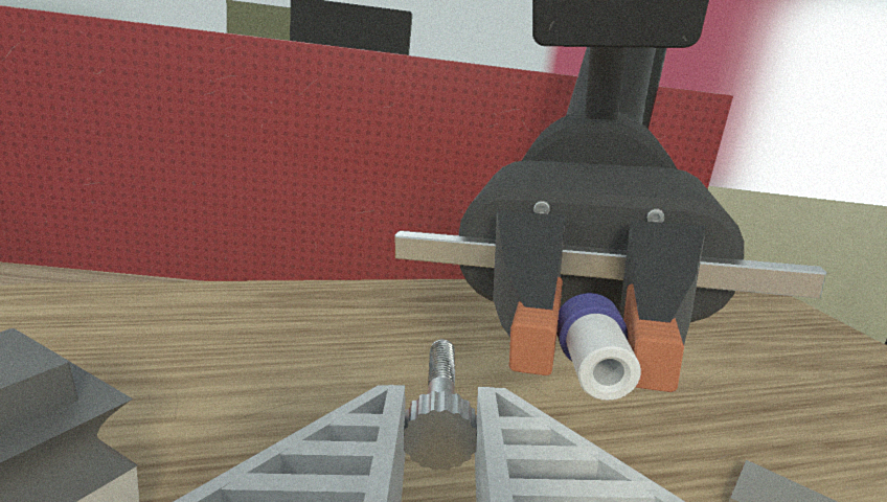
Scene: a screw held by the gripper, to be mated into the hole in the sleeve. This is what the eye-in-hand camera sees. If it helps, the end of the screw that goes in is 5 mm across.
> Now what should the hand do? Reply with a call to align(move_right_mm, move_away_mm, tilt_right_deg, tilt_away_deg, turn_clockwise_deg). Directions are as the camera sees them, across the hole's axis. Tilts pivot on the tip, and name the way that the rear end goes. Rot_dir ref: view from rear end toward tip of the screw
align(31.8, 14.0, -1, -4, 0)
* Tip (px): (442, 349)
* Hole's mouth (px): (609, 374)
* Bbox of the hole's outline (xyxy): [594, 361, 625, 388]
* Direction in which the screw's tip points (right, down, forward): [0.00, -0.39, 0.92]
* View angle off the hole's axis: 34°
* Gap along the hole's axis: 3 mm
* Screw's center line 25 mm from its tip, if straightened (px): (435, 429)
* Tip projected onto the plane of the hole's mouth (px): (443, 341)
